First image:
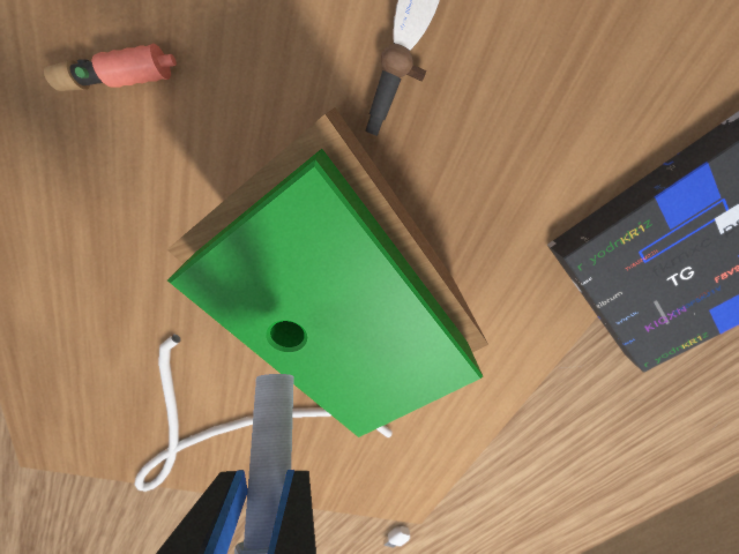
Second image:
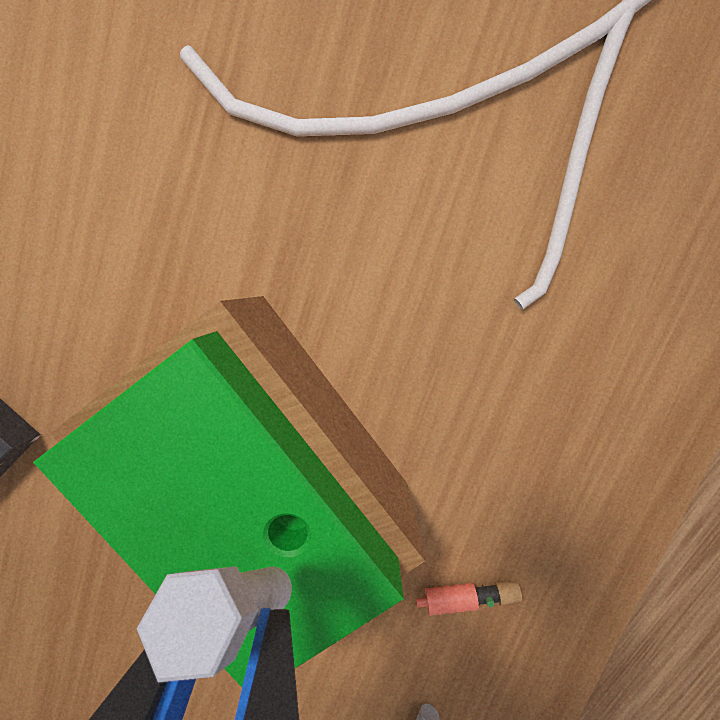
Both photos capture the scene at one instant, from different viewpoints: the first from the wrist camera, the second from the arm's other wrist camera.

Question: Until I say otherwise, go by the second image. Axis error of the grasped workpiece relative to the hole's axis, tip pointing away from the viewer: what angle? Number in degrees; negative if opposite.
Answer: +32
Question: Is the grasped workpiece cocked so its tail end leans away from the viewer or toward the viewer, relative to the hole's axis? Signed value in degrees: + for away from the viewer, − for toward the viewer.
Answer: -32
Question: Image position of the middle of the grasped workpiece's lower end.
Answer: (270, 590)
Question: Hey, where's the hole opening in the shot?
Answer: (287, 535)
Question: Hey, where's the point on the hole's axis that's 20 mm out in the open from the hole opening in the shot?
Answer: (271, 588)
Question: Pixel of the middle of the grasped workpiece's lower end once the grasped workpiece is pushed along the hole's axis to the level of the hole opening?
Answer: (285, 541)
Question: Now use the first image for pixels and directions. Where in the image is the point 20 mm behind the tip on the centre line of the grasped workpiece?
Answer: (270, 464)
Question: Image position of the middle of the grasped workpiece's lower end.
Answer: (275, 377)
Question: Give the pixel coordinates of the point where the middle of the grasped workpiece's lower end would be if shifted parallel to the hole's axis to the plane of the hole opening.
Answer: (287, 332)
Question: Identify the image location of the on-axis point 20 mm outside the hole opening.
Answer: (272, 386)
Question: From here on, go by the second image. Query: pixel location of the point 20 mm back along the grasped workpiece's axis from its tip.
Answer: (243, 601)
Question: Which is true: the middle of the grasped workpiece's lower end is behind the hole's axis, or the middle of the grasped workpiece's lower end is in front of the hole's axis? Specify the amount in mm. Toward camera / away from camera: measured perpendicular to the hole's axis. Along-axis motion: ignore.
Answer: 2 mm behind
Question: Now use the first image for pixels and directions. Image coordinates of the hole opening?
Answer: (286, 336)
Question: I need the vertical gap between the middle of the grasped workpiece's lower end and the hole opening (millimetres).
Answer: 18
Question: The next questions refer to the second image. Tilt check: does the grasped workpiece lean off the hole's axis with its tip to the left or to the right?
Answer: Right
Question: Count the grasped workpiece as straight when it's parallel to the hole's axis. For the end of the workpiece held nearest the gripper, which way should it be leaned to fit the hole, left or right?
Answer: right
